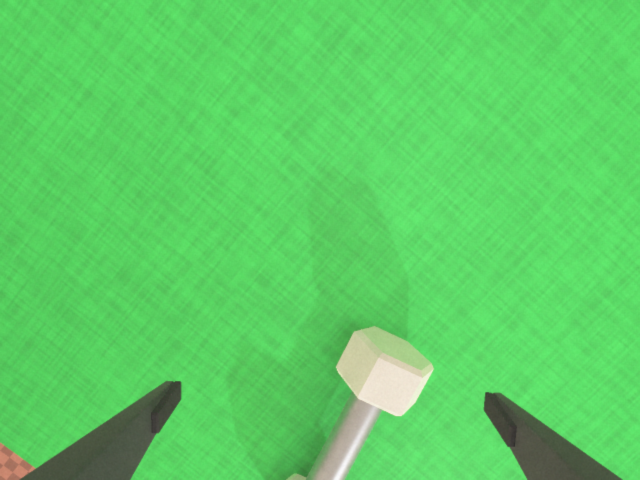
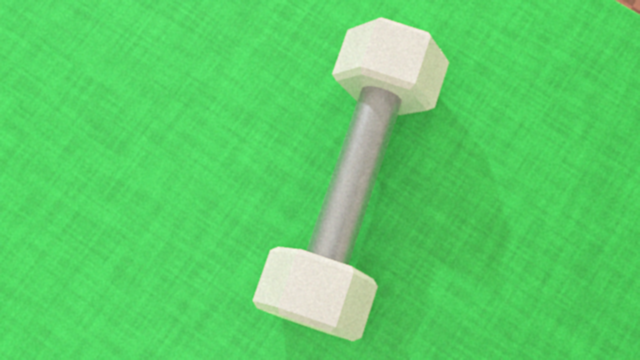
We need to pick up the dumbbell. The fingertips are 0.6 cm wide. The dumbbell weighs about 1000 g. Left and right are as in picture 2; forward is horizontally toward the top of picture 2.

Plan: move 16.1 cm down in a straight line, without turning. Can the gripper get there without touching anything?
Yes.
